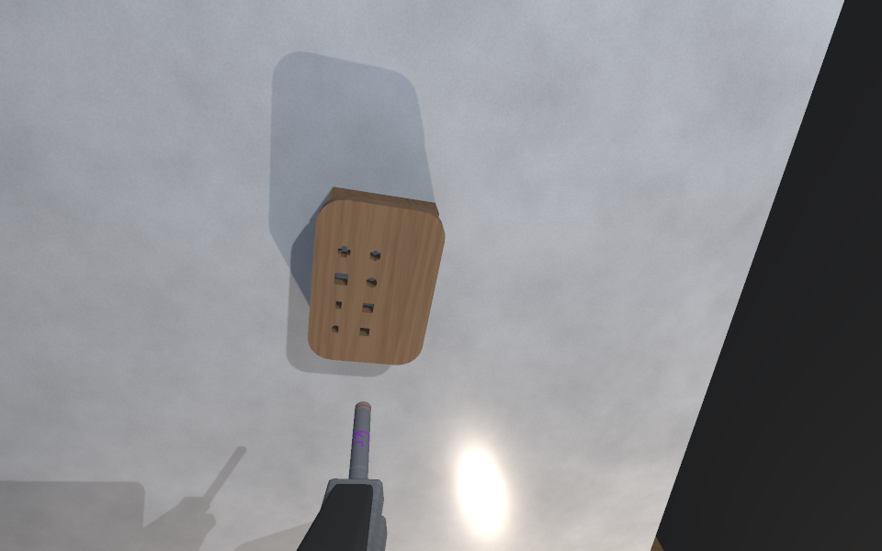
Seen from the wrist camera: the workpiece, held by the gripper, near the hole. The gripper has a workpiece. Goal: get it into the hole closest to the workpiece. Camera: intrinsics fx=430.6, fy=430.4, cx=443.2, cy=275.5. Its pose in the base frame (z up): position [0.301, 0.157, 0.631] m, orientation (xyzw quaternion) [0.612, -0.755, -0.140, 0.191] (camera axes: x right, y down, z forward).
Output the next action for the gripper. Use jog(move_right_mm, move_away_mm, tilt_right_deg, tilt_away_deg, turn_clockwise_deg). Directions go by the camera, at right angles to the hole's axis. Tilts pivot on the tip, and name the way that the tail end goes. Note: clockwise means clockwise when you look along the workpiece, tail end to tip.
jog(-0.1, 0.1, 0, 0, 0)
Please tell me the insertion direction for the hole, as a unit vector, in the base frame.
[0.00, 0.00, -1.00]
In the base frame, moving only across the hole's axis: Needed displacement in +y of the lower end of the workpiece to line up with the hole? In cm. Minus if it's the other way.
+0.01
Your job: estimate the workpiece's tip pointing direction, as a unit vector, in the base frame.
[0.00, 0.00, -1.00]
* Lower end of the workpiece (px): [363, 407]
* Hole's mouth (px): [371, 282]
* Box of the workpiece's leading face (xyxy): [355, 401, 371, 413]
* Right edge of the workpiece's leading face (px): [371, 407]
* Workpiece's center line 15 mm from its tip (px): [360, 451]
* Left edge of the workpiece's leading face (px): [355, 407]
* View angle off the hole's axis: 27°
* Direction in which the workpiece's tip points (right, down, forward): [-0.12, -0.45, 0.89]
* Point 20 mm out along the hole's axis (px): [369, 306]
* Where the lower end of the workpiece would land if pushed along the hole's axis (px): [371, 282]
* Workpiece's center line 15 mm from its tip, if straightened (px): [360, 451]
